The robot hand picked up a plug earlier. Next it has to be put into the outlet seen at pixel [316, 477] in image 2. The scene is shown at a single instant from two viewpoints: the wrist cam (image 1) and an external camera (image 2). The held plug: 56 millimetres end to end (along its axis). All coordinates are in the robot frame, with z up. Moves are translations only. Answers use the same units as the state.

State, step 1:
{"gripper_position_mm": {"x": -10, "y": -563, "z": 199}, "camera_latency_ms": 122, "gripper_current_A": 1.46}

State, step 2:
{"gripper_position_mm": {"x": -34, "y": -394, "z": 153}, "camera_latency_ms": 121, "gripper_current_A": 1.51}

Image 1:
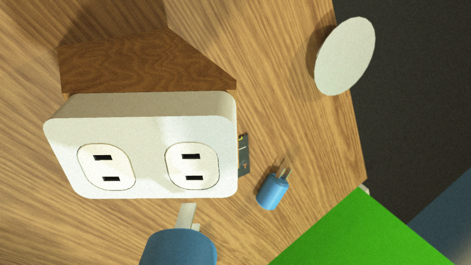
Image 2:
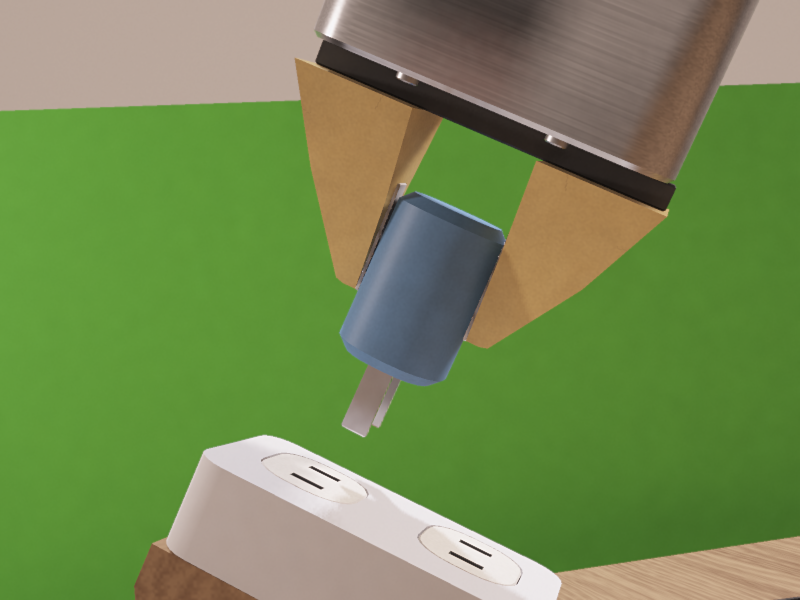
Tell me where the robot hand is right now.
{"x": -34, "y": -394, "z": 153}

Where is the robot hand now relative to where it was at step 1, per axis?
{"x": -24, "y": 169, "z": -46}

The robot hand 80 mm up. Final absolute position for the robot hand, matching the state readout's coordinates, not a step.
{"x": -34, "y": -394, "z": 233}
